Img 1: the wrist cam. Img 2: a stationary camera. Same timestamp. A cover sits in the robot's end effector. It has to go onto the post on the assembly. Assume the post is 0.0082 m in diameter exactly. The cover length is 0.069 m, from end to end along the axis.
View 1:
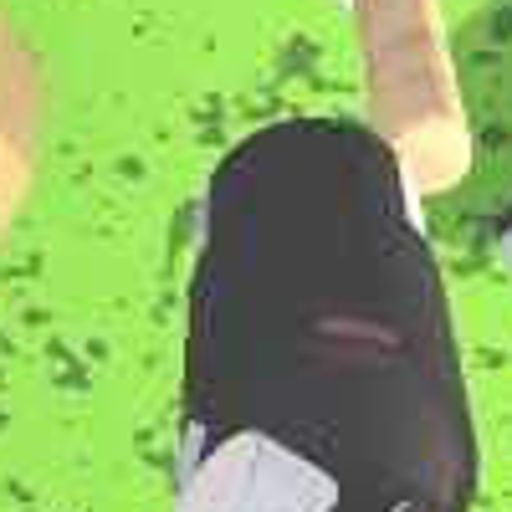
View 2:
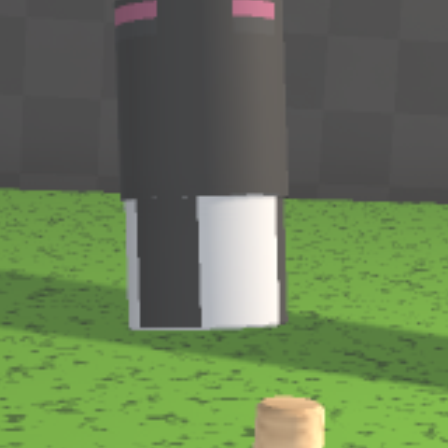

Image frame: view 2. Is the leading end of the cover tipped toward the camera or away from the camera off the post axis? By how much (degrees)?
toward, 8 deg

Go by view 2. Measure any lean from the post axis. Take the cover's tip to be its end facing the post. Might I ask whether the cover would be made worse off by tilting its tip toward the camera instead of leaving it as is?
Yes

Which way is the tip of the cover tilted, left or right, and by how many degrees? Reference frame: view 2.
Right, 5 degrees

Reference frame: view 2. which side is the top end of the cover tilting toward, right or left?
left

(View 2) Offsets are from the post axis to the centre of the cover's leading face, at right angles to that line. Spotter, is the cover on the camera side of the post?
Yes

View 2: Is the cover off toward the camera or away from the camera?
toward the camera
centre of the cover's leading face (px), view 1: (310, 219)
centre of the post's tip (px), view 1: (425, 160)
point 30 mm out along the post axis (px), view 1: (469, 382)
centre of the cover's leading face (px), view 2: (208, 326)
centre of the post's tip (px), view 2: (290, 403)
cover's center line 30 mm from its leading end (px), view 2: (200, 68)
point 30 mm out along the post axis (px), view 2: (306, 151)
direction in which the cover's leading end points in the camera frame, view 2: [0.03, 1.00, 0.00]
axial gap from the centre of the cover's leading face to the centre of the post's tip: 9.3 mm
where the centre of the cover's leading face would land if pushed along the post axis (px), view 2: (204, 404)
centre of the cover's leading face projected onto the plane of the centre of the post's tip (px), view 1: (304, 158)

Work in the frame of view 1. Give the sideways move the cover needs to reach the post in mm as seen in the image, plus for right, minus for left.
+10.5 mm
